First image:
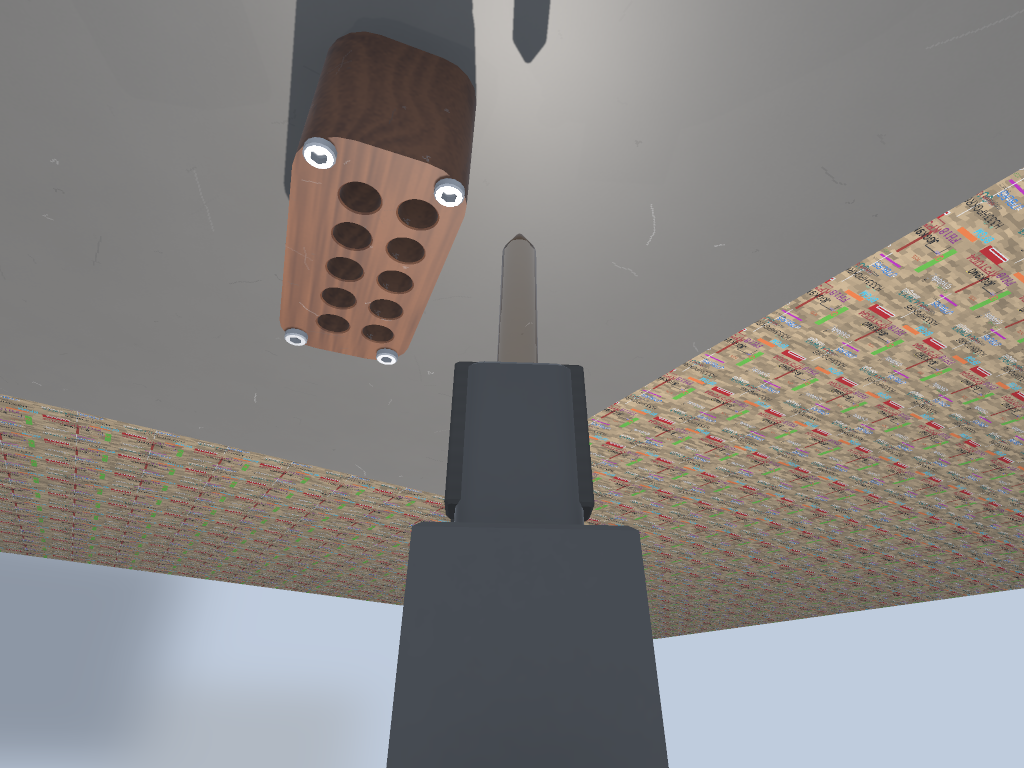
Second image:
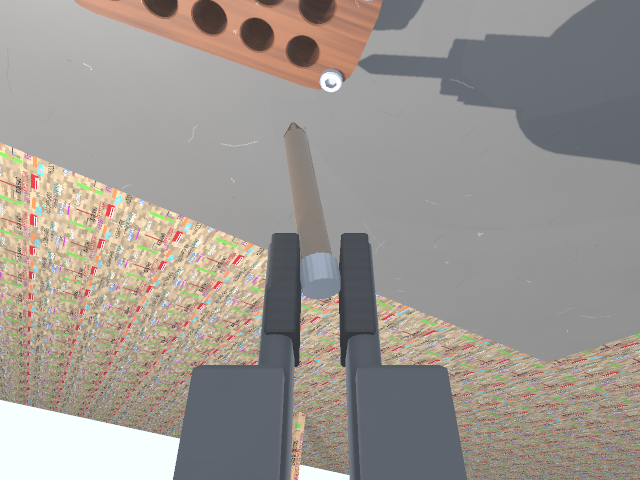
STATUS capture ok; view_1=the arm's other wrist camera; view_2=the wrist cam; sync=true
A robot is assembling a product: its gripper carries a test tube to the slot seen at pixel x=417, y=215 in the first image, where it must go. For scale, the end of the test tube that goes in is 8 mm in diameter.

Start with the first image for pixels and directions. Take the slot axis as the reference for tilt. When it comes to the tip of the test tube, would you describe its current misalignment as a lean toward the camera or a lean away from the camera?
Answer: Away
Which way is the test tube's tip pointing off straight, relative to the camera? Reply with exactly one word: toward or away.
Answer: away
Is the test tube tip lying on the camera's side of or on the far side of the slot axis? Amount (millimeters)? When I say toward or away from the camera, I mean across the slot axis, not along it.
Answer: Far side, 2.0 mm
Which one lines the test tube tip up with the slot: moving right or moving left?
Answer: Left
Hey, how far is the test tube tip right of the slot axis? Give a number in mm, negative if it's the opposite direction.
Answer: 24.9
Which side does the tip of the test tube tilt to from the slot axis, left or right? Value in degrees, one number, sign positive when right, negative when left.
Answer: 1.1
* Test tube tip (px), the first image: [519, 237]
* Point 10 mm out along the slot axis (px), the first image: [413, 246]
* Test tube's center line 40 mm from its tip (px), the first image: [517, 347]
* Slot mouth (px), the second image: [303, 52]
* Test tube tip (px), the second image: [293, 124]
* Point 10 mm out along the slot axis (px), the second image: [298, 71]
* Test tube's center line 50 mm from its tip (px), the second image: [314, 242]
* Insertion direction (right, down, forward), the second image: [0.10, -0.79, 0.60]
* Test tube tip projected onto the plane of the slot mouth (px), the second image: [293, 121]
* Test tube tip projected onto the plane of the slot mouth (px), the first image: [519, 232]
